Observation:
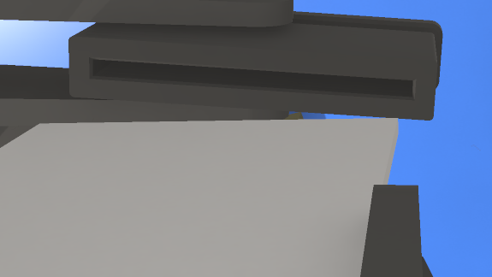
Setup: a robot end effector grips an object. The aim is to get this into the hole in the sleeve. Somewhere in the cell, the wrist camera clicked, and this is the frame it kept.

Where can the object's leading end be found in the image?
(217, 127)
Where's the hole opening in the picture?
(252, 78)
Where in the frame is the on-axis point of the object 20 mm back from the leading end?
(168, 182)
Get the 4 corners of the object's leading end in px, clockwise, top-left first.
(40, 123), (397, 117), (398, 132), (42, 137)
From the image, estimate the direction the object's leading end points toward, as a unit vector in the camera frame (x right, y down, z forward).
[0.05, -0.19, 0.98]
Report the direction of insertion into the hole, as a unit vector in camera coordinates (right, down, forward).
[0.01, -0.21, 0.98]
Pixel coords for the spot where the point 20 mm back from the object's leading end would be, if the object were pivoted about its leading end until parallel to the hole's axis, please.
(177, 185)
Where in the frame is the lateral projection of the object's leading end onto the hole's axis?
(228, 113)
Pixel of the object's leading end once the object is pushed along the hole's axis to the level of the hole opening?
(242, 91)
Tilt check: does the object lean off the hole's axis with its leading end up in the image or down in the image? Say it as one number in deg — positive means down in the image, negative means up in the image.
1.2
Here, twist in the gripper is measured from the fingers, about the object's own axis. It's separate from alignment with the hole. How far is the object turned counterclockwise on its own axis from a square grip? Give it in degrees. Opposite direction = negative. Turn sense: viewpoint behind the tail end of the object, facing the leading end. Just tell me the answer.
2.7
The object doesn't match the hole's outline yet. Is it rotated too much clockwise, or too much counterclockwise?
It's rotated too much counterclockwise.
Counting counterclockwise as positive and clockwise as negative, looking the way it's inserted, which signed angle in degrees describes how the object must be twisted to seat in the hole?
-5.8°
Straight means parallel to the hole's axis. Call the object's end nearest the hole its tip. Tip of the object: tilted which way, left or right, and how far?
2.8° to the right
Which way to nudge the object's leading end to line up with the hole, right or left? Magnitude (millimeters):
2 mm right
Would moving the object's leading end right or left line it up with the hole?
Right
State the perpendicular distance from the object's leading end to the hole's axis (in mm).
3
